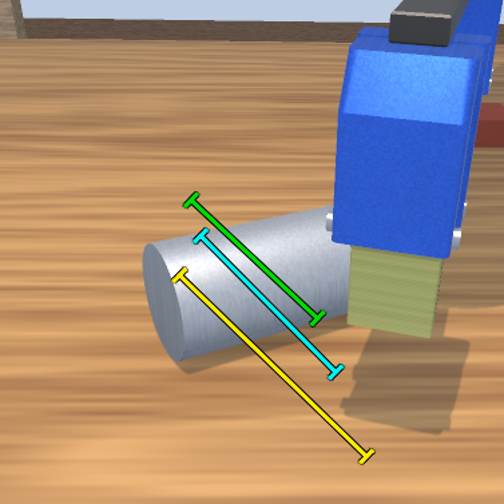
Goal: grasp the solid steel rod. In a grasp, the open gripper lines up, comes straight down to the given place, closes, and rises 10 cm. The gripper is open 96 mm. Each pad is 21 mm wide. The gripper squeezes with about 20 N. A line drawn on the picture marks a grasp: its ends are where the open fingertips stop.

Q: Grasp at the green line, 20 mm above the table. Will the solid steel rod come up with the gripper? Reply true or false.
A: true
